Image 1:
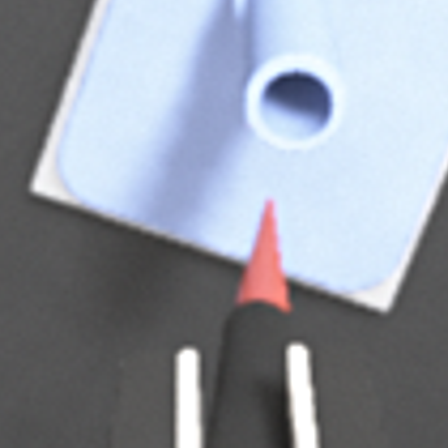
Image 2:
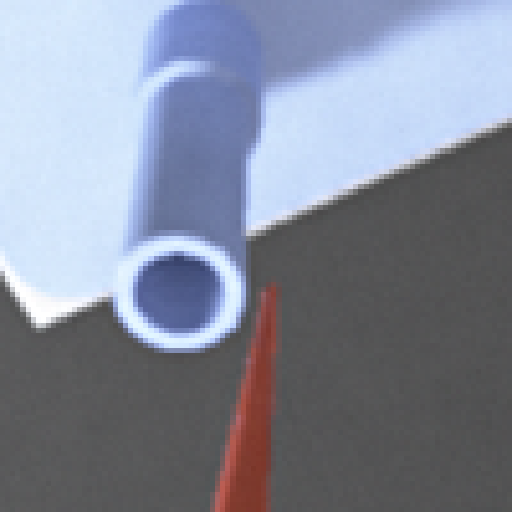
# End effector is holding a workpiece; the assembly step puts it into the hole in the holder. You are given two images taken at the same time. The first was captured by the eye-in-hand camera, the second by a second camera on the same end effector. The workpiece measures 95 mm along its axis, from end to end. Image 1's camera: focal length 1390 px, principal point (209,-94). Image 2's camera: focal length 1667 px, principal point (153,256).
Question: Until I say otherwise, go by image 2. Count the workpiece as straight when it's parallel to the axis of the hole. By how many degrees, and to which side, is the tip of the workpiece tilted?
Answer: 4° to the right
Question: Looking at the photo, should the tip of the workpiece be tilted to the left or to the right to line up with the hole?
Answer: To the left.
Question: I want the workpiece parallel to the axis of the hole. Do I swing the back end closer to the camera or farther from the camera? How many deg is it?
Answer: Closer, 8°
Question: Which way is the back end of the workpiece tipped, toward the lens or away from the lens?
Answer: Away from the lens
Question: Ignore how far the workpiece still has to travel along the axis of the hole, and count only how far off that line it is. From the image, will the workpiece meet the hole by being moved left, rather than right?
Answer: Yes
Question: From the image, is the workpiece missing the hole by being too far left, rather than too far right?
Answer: No
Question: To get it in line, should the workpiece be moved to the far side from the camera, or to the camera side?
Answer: To the far side from the camera, 6 mm.
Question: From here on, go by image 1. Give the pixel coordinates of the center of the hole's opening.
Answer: (296,105)
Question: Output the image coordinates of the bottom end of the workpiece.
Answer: (269,202)
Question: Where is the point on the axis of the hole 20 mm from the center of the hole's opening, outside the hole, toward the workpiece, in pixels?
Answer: (300,155)
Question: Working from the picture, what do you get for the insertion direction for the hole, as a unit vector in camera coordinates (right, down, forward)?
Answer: [0.03, -0.22, 0.98]
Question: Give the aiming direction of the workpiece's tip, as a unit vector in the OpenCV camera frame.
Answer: [0.07, -0.06, 1.00]
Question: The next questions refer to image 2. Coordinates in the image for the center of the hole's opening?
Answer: (179,294)
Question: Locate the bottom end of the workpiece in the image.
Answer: (271,289)
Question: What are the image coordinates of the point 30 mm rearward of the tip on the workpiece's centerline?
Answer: (248,465)
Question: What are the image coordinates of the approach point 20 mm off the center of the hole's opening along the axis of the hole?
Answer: (170,380)
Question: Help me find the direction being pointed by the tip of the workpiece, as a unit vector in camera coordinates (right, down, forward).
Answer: [0.14, -0.58, 0.80]
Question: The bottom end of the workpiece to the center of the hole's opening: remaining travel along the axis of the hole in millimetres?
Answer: 9 mm
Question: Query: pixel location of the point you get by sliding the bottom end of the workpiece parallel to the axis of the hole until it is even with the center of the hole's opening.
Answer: (271,252)
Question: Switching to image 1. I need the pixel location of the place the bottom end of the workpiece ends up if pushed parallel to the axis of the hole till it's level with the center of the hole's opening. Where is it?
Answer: (268,177)
